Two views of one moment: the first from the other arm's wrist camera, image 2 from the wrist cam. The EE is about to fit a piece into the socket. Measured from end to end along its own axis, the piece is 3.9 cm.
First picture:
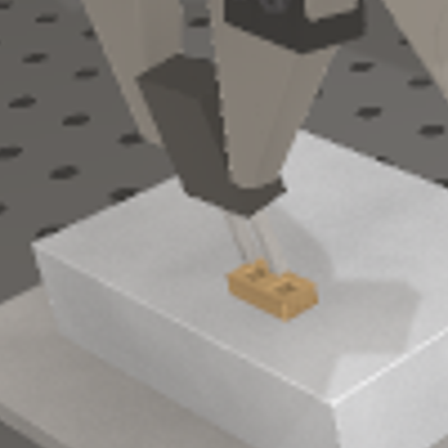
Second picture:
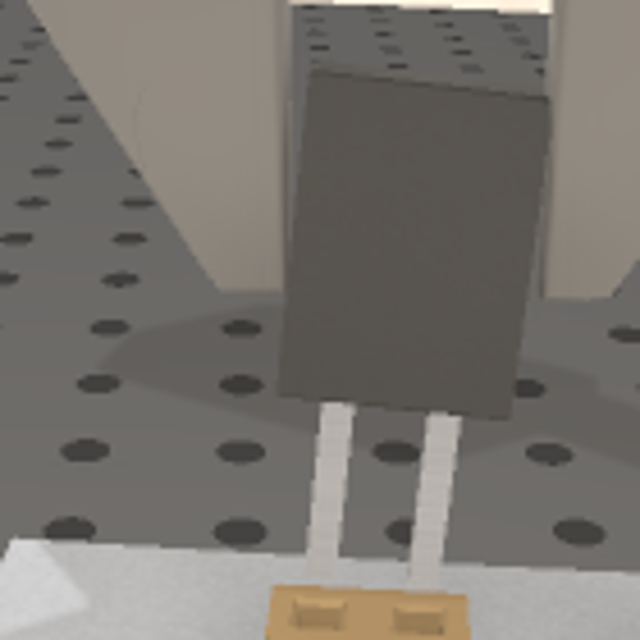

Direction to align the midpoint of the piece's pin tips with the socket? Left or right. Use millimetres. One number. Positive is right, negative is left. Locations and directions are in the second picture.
0.0
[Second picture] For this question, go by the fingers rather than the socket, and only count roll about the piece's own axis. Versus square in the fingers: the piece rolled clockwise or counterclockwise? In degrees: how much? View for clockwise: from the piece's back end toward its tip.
1 degree counterclockwise
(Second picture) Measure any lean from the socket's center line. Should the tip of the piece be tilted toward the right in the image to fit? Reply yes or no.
yes
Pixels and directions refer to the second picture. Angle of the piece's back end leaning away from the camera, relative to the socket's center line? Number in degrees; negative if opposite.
+9
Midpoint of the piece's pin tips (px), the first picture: (265, 264)
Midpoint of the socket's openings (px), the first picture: (270, 279)
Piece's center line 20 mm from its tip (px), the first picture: (227, 172)
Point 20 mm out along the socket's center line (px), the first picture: (250, 182)
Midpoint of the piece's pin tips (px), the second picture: (371, 578)
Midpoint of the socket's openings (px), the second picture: (369, 616)
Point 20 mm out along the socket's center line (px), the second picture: (381, 388)
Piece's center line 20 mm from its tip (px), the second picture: (400, 333)
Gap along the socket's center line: 3.3 mm
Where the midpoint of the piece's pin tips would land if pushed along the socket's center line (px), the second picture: (369, 613)
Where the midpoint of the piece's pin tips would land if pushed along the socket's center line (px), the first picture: (268, 280)
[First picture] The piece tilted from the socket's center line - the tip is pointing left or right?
Right
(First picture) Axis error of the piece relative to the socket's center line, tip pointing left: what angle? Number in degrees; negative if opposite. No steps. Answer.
-9
